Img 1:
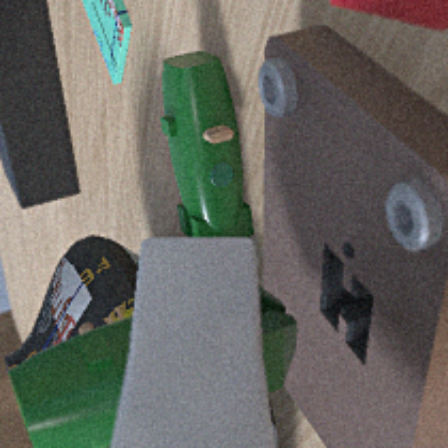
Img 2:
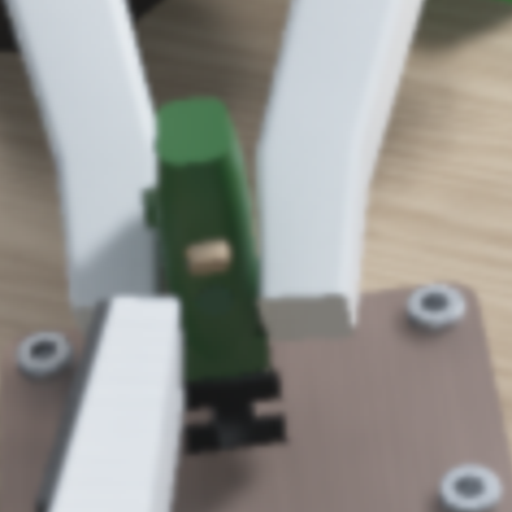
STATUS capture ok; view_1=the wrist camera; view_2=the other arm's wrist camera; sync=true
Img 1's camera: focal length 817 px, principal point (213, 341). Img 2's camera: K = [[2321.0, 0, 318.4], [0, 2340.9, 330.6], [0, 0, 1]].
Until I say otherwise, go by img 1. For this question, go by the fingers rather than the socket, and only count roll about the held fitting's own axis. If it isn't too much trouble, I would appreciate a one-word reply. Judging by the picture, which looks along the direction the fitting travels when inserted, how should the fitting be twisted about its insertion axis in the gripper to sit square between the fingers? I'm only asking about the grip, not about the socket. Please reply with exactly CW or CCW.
CW
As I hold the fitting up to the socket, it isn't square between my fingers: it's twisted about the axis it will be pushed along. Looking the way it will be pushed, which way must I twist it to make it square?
Clockwise
